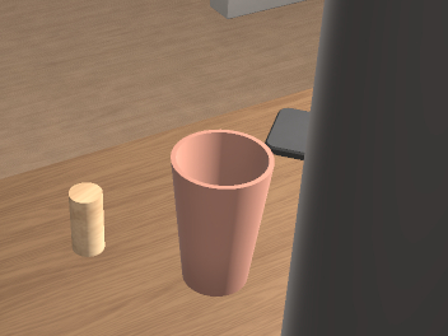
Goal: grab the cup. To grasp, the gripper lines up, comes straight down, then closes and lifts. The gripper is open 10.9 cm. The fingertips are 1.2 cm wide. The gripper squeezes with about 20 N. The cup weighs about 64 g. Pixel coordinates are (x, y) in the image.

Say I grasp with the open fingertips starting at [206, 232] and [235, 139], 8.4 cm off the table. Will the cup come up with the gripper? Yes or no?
Yes
